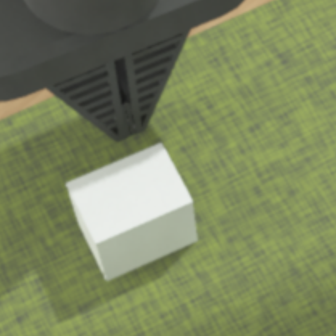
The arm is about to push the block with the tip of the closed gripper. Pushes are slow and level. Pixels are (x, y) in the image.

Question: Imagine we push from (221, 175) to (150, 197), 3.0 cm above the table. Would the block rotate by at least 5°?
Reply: No
